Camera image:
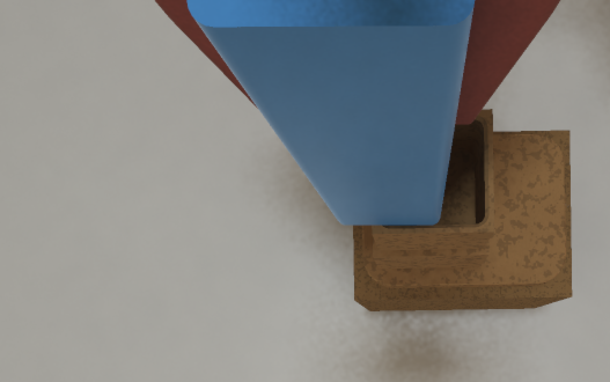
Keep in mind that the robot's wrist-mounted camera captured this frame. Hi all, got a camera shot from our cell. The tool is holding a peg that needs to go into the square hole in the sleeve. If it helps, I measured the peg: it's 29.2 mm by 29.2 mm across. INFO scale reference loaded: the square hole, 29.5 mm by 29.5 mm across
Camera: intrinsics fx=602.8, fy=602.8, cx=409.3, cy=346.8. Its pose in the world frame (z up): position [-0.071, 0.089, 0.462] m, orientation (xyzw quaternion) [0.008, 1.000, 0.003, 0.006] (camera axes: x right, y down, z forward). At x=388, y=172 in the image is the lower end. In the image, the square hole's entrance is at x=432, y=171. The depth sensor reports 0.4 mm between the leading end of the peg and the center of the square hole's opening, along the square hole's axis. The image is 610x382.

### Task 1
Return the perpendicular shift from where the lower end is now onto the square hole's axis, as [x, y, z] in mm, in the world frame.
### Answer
[-12.2, -0.2, 0.0]

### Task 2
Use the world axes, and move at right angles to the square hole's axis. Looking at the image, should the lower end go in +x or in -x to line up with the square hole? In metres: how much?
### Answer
-x, 0.012 m

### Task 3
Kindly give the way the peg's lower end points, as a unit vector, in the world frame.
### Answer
[-0.01, -0.01, -1.00]

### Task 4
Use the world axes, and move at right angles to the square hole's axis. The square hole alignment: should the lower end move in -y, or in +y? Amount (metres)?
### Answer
0.000 m

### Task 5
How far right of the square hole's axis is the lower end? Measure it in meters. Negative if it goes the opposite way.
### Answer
-0.012

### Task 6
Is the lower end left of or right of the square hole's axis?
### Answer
Left

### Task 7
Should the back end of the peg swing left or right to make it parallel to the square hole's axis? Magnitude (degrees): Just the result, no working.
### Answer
Right, 0.4°

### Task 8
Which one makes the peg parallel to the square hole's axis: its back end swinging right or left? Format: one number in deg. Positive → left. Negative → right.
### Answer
-0.4

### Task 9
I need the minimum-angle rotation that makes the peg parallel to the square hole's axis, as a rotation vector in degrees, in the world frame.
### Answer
[1, 0, 0]

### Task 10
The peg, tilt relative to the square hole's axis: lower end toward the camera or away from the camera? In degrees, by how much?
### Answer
Away, 0.6°
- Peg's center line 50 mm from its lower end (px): x=374, y=103
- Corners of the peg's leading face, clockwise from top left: x=336, y=120, x=441, y=120, x=440, y=225, x=336, y=225
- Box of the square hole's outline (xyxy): [378, 117, 485, 225]
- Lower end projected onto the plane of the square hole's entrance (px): x=388, y=173
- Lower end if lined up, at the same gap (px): x=432, y=171
